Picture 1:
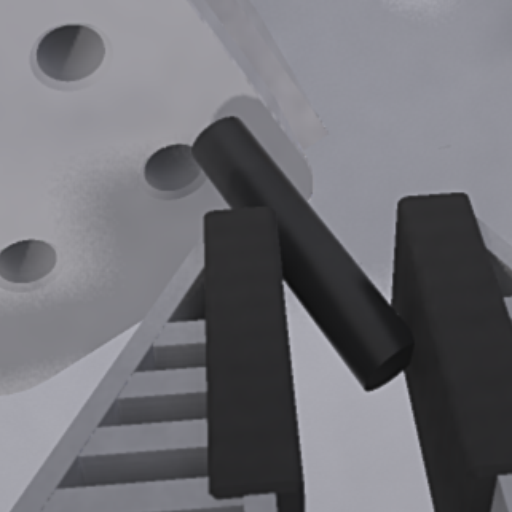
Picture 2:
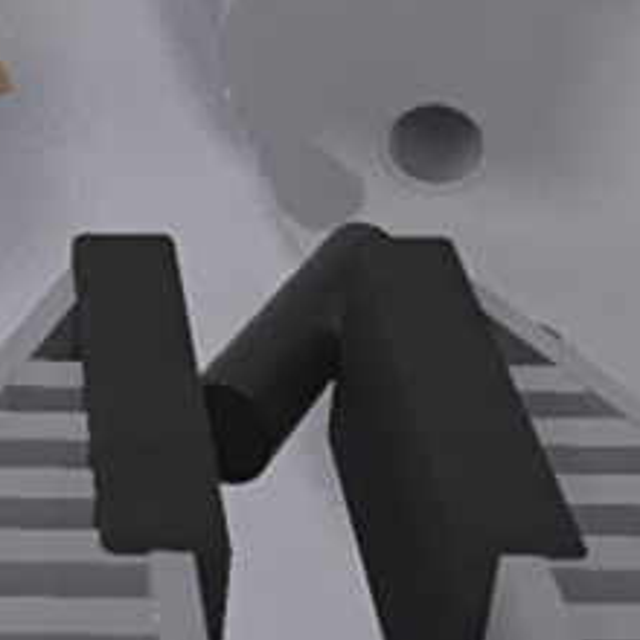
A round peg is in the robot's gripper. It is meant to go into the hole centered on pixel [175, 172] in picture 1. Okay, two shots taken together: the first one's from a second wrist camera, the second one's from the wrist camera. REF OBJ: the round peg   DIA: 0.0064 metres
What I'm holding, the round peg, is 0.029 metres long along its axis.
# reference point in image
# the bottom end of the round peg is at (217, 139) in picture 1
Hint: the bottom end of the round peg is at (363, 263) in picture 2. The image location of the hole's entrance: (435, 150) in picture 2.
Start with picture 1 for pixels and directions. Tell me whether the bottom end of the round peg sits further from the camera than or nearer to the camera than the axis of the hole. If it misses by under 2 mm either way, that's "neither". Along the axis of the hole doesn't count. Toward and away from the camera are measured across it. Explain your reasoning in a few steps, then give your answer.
Picture 1: tip at (217, 139), hole at (175, 172)
Picture 2: tip at (363, 263), hole at (435, 150)
Let g be the gap along the axis, d the offset away from picture 1's camera, and s the offset to the right in picture 1
s ≈ 5.5 mm
In picture 1 it looks -1.7 mm out along the axis: 0.68 g + 0.74 d - 0.03 s = -1.7
In picture 2 it looks 8.4 mm out along the axis: 0.54 g - 0.84 d + 0.05 s = 8.4
Solving: g = 4.9 mm, d = -6.5 mm
=> nearer

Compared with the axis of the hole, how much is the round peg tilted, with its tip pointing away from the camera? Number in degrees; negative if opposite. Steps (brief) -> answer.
If it were straight, the round peg would be seen about 42° from end-on
It's seen about 59° from end-on
Its back end leans 59 - 42 = 17° further from the camera, so its tip points nearer to the camera
=> -17

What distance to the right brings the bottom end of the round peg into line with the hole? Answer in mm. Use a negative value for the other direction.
-5.5
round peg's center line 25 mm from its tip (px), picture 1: (364, 329)
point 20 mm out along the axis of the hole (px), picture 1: (221, 307)
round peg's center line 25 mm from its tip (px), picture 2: (244, 405)
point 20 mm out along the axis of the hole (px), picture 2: (437, 322)
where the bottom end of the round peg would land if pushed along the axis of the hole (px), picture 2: (365, 225)
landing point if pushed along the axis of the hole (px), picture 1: (206, 111)
